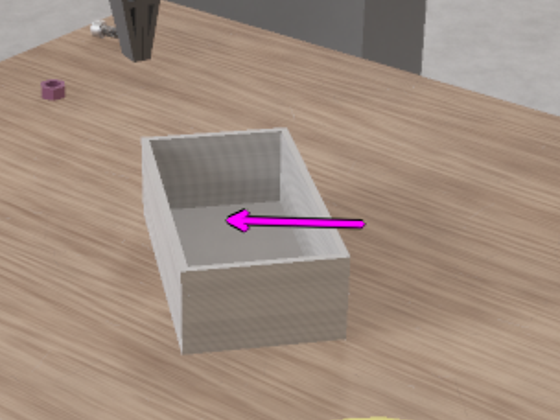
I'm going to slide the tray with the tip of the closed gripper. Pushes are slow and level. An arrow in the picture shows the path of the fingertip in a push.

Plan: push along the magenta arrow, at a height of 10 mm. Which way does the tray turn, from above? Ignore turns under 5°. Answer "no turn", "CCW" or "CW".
CCW
